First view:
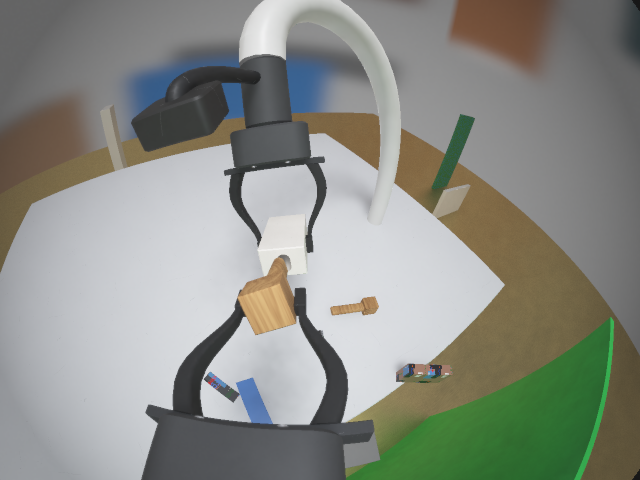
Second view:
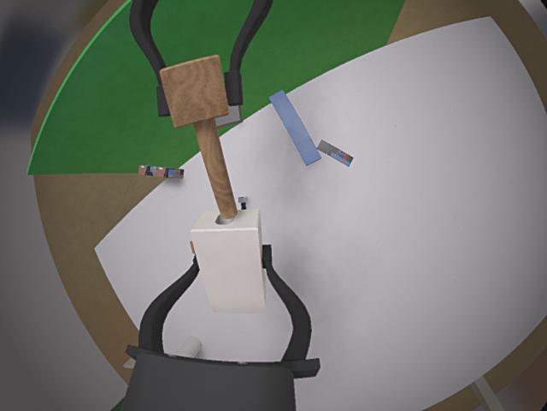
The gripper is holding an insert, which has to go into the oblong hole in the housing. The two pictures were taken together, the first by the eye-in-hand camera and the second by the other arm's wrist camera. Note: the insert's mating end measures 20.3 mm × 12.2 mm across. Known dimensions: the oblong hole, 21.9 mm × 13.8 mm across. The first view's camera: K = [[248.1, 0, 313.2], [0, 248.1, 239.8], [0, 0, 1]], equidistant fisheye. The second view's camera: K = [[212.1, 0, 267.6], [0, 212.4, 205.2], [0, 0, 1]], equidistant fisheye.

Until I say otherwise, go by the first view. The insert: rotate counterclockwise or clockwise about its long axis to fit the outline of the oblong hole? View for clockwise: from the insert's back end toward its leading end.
clockwise
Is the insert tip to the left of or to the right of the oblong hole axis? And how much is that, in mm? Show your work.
Leading end at [280, 266], oblong hole at [284, 263]
Gap along the axis ≈ 5.8 mm
Pushed straight in, it lands at [281, 263]
Its miss has a component of 3.1 px left
Scale that way ≈ 0.98 px/mm
Offset = 3.1 / 0.98 = 3.2 mm
Answer: left, 3.2 mm
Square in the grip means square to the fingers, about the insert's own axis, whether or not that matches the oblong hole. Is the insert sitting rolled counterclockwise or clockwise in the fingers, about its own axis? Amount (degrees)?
counterclockwise, 16 degrees
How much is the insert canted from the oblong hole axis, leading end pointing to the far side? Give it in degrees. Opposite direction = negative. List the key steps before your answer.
If it were straight, the insert would be seen about 35° from end-on
It's seen about 17° from end-on
Its back end leans 35 - 17 = 18° to the near side, so its leading end points to the far side
Answer: 18
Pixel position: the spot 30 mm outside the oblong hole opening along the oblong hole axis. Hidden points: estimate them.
[281, 281]
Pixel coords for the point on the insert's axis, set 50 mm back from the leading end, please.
[275, 283]
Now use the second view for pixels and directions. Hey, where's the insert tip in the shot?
[228, 210]
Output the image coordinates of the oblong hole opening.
[225, 218]
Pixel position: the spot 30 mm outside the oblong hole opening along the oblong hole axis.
[220, 178]
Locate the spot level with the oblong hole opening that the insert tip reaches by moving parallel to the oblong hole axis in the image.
[229, 217]
